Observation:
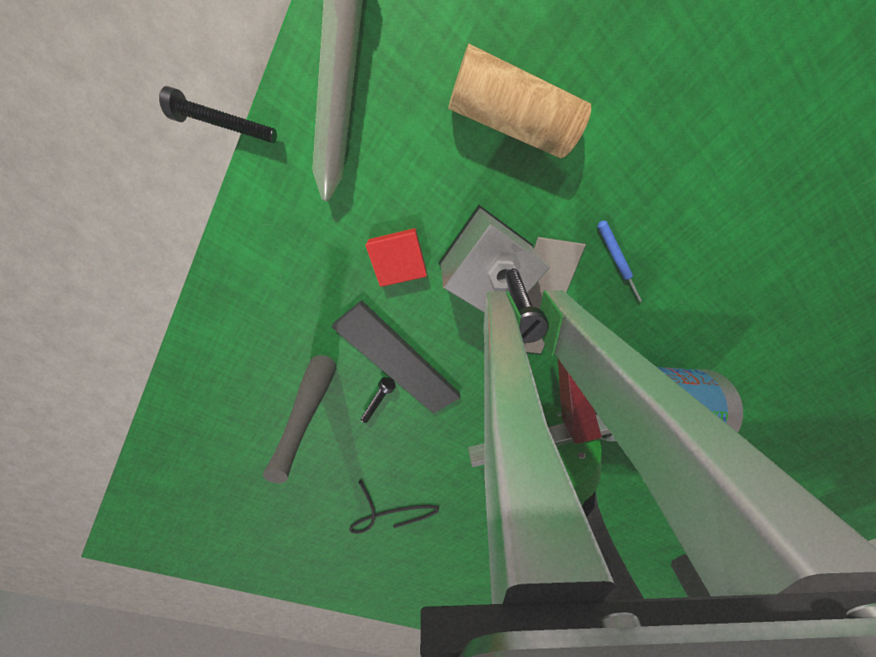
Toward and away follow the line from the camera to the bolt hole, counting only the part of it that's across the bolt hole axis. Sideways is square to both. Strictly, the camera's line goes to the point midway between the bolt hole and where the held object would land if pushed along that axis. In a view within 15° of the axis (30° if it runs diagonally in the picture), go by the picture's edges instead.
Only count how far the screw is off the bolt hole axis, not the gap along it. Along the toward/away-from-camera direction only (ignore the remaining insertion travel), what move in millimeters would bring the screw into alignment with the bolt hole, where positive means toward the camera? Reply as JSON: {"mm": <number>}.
{"mm": -2}
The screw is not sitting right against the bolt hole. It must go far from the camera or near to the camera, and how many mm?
Far from the camera, by 2 mm.
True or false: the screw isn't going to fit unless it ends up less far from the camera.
False
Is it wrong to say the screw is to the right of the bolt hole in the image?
No
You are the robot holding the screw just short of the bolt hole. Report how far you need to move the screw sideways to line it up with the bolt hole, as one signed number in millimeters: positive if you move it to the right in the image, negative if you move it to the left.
-4 mm
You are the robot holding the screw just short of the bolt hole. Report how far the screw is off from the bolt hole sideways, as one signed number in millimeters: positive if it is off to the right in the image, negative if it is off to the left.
+4 mm
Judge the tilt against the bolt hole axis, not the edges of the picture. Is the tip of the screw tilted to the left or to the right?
The tip is tilted to the right.
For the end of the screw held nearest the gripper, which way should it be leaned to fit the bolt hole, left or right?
right
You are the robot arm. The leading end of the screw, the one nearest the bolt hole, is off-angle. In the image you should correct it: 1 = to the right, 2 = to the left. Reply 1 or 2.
2
